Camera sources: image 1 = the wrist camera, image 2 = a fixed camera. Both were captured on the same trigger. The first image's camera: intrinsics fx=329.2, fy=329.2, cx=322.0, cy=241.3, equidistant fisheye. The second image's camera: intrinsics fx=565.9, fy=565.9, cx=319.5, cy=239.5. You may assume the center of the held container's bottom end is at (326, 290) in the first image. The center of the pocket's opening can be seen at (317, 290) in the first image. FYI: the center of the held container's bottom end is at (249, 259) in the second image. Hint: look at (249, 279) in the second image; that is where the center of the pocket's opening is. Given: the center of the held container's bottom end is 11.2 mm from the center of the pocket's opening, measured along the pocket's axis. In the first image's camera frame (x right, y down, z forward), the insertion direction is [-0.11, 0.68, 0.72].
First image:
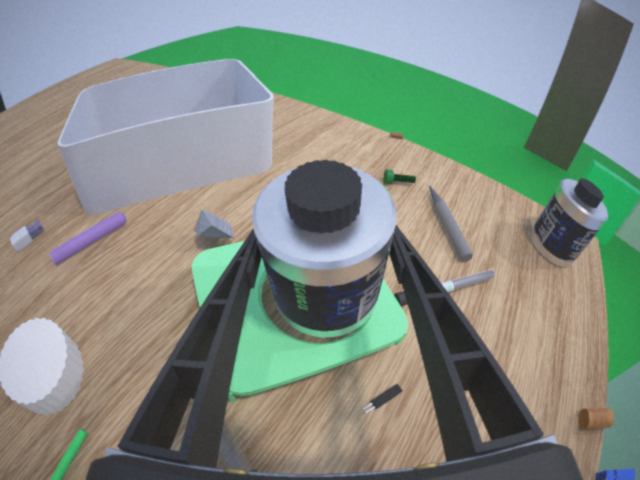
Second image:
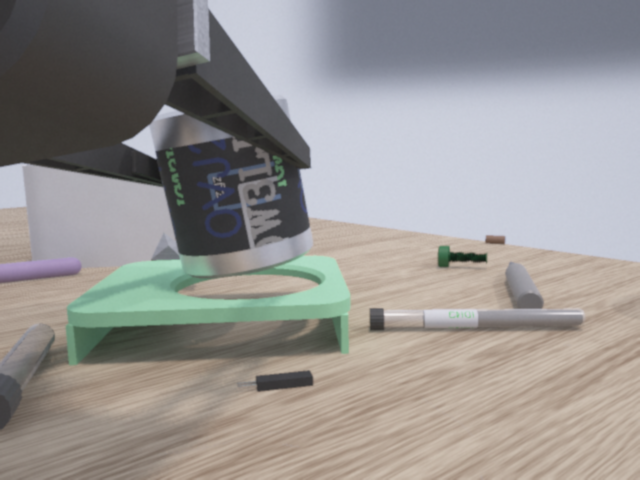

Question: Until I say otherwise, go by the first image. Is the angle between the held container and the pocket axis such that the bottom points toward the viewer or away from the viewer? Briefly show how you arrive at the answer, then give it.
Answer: If it were straight, the held container would be seen about 35° from end-on
It's seen about 30° from end-on
Its upper end leans 35 - 30 = 5° toward the viewer, so its bottom points away from the viewer
Answer: away
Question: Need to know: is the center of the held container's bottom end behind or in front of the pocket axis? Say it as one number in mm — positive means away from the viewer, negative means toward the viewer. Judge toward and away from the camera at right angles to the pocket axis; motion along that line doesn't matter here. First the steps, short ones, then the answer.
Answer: The first image: bottom at (326, 290), pocket at (317, 290)
The second image: bottom at (249, 259), pocket at (249, 279)
Let g be the gap along the axis, d the offset away from the first image's camera, and s the offset to the right in the first image
s ≈ 5.2 mm
In the first image it looks 1.3 mm out along the axis: 0.57 g + 0.82 d - 0.02 s = 1.3
In the second image it looks 9.1 mm out along the axis: 0.97 g + 0.18 d - 0.13 s = 9.1
Solving: g = 11.2 mm, d = -6.1 mm
Answer: -6.1
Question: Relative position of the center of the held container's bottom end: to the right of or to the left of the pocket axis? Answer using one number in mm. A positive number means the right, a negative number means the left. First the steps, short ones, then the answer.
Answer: Bottom at (326, 290), pocket at (317, 290)
Gap along the axis ≈ 11.2 mm
Pushed straight in, it lands at (324, 300)
Its miss has a component of 8.6 px to the right
Scale that way ≈ 1.64 px/mm
Offset = 8.6 / 1.64 = 5.2 mm
Answer: 5.2
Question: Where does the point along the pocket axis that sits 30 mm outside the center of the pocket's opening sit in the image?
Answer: (322, 259)
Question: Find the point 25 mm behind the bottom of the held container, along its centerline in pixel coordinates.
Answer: (325, 265)
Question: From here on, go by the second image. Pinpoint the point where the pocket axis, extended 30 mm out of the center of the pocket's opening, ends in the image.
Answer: (246, 216)
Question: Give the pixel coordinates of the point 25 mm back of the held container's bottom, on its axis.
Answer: (238, 206)
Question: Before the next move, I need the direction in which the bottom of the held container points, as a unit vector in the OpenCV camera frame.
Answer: [0.17, 0.96, 0.20]
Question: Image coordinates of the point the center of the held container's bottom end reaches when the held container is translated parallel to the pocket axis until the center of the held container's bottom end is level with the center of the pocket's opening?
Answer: (250, 283)
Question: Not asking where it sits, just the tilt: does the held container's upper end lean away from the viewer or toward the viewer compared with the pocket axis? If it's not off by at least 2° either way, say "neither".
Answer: neither
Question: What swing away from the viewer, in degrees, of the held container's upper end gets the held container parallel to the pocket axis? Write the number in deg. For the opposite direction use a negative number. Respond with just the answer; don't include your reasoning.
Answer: 1
